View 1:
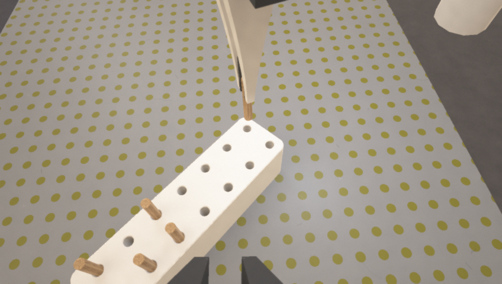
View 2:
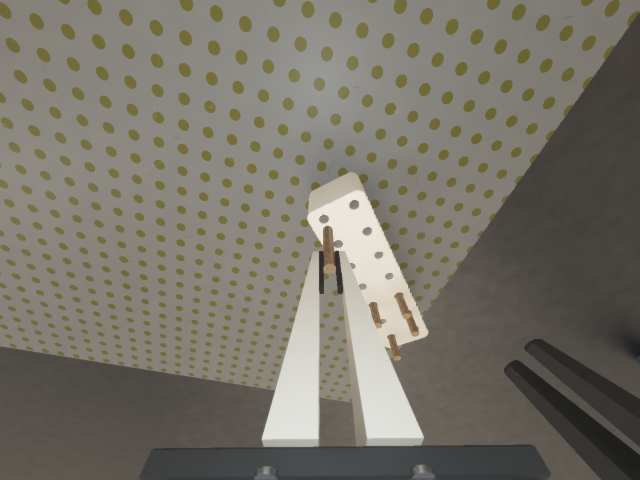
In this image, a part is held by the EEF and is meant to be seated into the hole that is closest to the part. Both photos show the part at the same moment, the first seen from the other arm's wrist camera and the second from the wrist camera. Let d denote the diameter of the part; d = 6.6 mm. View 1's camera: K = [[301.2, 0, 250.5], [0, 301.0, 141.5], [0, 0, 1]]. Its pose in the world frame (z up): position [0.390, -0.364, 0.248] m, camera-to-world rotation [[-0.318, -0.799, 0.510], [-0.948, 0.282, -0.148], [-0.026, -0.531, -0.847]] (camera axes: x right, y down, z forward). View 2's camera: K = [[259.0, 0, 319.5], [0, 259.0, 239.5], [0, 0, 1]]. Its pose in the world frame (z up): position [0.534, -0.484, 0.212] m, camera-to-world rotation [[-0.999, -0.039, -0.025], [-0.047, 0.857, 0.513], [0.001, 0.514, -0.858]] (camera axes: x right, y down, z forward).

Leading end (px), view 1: (248, 117)
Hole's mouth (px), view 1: (247, 128)
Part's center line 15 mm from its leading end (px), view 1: (247, 105)
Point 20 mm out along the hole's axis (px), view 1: (246, 113)
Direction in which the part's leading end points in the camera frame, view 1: [0.03, 0.53, 0.85]
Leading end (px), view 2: (327, 230)
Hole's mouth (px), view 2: (323, 219)
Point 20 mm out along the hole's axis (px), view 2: (324, 233)
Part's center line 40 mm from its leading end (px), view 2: (329, 266)
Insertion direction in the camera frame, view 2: [0.00, -0.51, 0.86]
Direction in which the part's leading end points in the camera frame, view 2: [0.00, -0.51, 0.86]
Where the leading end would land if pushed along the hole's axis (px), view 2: (327, 218)
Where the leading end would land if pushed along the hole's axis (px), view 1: (249, 130)

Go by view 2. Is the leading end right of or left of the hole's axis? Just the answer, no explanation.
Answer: Right

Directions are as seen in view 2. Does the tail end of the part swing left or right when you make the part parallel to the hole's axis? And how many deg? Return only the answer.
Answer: 0°

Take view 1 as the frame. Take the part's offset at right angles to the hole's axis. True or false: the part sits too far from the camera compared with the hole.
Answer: False
